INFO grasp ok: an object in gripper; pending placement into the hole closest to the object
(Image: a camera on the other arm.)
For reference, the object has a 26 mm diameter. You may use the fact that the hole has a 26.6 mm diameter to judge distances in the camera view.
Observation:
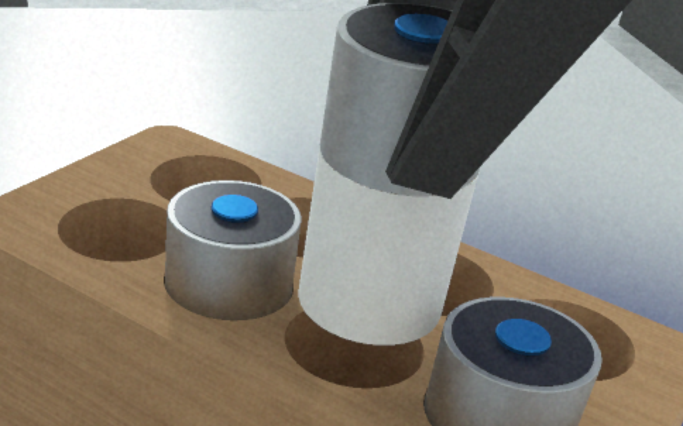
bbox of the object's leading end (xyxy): [298, 261, 440, 346]
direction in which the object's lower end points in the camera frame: [-0.07, 0.77, 0.64]
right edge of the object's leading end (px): (440, 314)
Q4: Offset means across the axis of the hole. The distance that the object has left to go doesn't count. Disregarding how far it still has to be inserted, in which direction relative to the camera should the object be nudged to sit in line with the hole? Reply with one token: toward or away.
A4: away
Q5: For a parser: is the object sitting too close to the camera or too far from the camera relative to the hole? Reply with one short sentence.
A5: It is too close to the camera.
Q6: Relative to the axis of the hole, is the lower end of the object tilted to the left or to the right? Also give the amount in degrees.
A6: 1 deg left
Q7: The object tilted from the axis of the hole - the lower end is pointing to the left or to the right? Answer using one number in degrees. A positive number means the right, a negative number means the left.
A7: -1
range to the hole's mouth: 18.8 cm
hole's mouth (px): (354, 343)
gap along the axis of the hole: 11 mm
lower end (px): (369, 301)
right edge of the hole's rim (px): (423, 356)
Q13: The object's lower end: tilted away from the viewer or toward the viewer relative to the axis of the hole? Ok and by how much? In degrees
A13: 1 deg away
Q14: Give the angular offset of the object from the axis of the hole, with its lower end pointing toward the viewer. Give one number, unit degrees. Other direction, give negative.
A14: -1
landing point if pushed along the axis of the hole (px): (360, 348)
